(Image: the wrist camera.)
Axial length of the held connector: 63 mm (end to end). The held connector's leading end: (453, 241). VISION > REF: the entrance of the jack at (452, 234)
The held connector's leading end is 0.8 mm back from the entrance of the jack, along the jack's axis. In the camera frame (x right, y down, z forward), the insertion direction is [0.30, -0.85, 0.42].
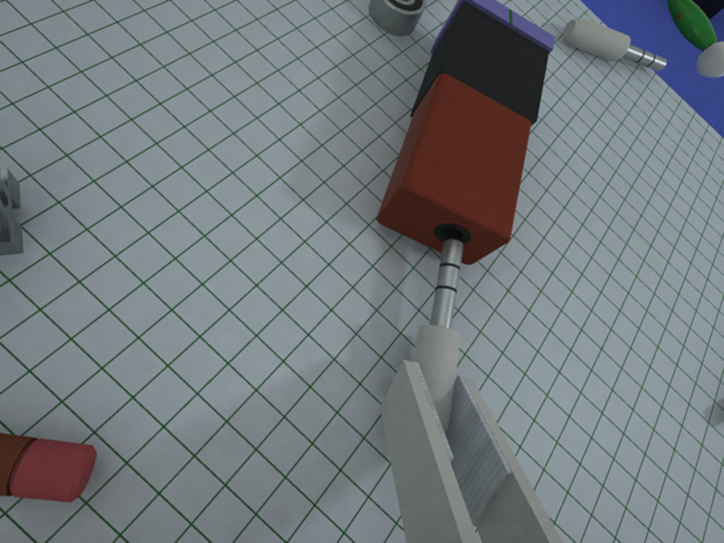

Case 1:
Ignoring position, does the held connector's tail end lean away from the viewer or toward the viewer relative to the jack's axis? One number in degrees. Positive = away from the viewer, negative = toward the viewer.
5.0
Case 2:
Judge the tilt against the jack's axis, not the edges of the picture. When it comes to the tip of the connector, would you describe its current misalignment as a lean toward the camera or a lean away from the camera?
Toward
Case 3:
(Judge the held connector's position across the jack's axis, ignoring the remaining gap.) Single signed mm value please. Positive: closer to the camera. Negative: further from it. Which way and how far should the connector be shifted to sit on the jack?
2.6
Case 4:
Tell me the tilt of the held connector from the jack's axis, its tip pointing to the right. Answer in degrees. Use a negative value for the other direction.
-4.5
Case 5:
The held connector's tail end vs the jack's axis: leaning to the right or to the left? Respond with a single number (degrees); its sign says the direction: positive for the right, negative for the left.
4.5
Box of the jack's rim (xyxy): [441, 228, 463, 240]
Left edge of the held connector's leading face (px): (446, 240)
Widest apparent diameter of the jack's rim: 22 px
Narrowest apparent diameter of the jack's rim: 12 px
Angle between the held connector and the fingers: 49.6°
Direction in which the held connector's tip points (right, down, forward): [0.22, -0.91, 0.36]
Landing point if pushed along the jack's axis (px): (454, 239)
